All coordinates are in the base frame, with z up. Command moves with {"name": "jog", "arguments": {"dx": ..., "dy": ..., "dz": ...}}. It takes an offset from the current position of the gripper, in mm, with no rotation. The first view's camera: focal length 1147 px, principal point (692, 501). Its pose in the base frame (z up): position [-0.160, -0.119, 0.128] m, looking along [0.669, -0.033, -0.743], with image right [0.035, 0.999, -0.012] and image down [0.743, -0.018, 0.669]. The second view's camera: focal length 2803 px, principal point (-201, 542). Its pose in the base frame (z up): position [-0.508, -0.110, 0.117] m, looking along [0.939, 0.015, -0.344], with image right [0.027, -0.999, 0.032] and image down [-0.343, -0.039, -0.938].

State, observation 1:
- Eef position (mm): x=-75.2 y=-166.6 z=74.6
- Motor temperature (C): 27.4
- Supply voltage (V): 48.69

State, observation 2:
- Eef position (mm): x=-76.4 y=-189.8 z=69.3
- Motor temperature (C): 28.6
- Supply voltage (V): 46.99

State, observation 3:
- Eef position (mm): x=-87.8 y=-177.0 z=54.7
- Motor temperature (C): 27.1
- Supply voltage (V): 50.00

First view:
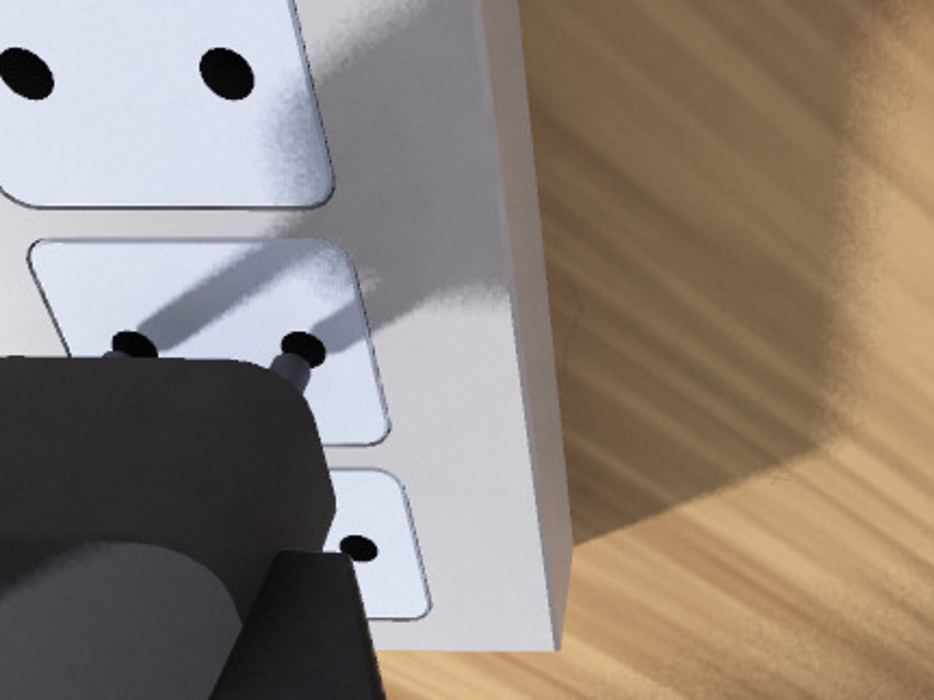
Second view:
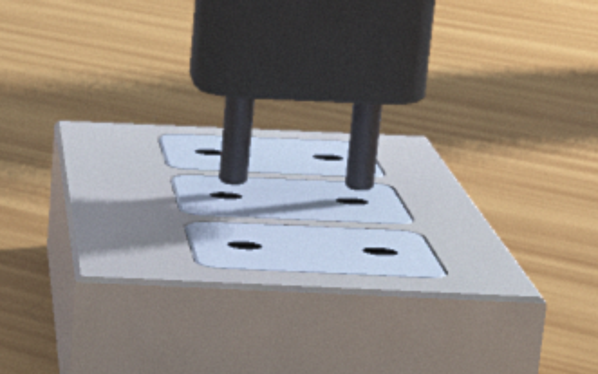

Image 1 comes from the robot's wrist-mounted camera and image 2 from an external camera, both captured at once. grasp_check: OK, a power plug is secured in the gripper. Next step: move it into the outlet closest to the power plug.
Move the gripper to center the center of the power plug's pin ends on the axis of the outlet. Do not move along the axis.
{"name": "jog", "arguments": {"dx": -0.8, "dy": 1.0, "dz": 0.0}}
